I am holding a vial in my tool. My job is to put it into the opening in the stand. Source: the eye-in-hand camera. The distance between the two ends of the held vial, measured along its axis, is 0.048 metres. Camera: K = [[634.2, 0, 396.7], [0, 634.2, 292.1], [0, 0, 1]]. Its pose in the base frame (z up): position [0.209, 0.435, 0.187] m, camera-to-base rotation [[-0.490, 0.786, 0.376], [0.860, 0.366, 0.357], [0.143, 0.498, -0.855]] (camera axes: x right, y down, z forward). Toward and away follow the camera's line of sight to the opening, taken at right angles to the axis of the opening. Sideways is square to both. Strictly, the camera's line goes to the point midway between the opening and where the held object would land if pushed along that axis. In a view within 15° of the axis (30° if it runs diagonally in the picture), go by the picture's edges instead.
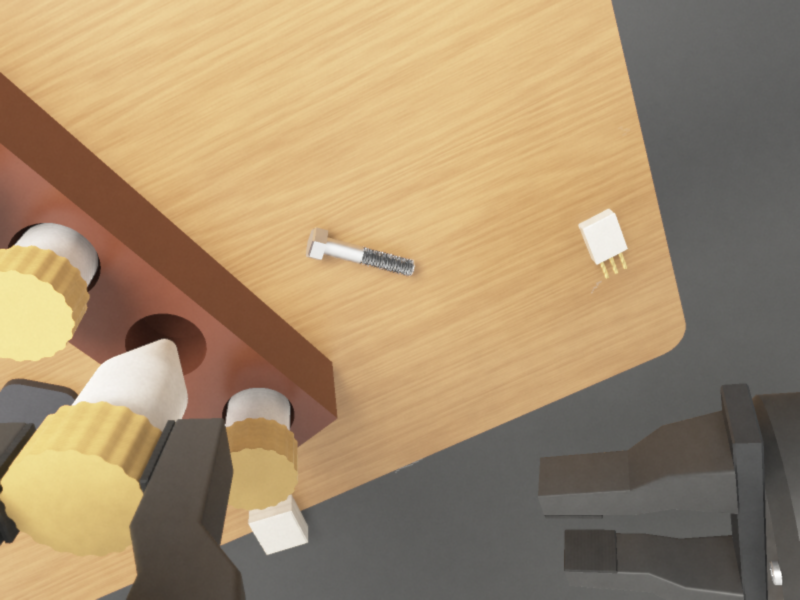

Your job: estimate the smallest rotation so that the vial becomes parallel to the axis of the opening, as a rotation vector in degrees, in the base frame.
[-8, -1, 0]
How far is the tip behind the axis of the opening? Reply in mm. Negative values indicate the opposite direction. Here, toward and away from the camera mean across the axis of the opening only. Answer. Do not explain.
-22
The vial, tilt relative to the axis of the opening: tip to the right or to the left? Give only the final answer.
Right
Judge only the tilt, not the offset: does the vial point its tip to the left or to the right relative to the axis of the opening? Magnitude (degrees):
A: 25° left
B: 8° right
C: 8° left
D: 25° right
B
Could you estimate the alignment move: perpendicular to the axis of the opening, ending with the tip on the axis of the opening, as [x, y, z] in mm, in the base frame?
[21.6, 2.6, 0.0]
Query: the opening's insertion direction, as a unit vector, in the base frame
[0.00, 0.00, -1.00]
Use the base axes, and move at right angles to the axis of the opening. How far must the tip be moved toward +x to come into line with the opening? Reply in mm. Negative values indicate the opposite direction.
22
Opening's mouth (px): [166, 346]
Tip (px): [166, 348]
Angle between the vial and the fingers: 0°
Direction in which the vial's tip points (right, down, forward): [-0.02, -0.46, 0.89]
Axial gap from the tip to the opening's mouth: 31 mm
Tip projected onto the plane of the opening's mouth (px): [185, 283]
